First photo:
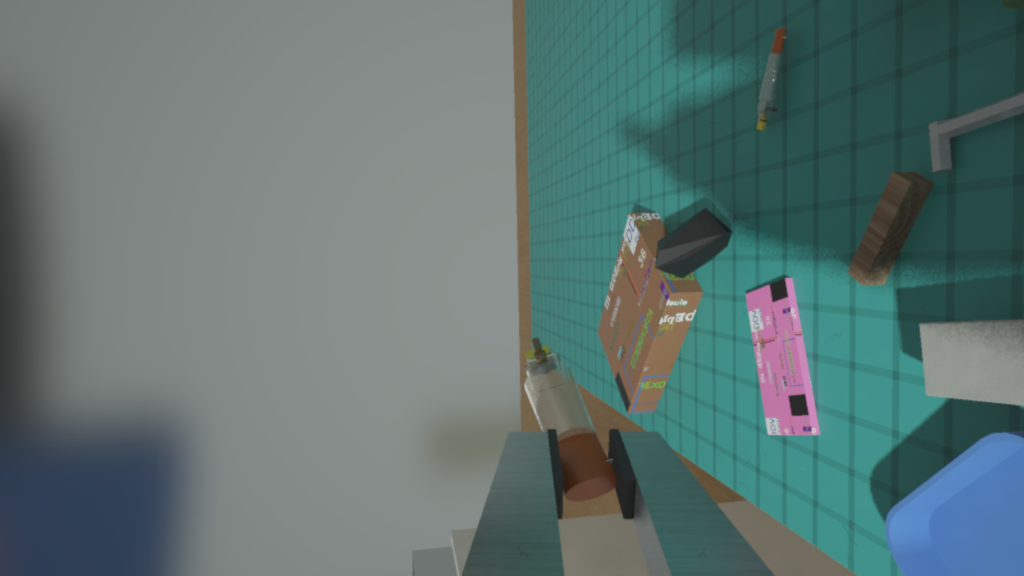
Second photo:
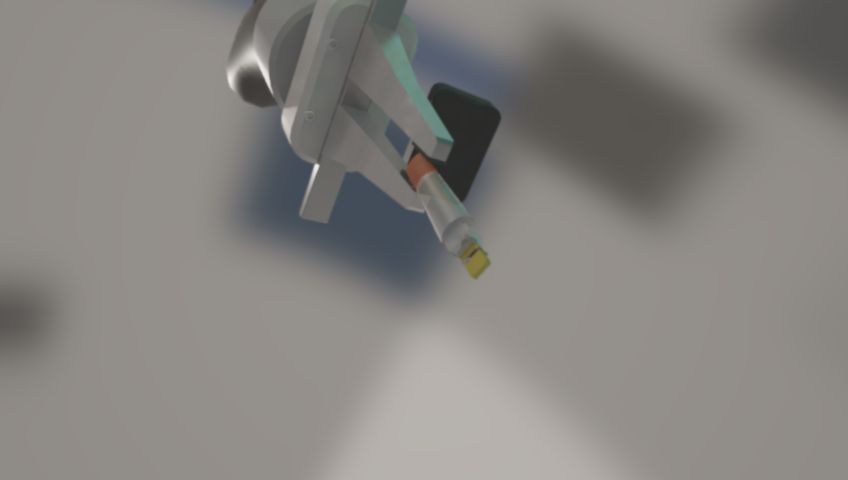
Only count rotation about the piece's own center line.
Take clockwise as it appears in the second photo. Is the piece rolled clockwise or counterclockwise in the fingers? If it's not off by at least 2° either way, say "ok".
clockwise
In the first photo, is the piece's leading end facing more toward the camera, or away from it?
away
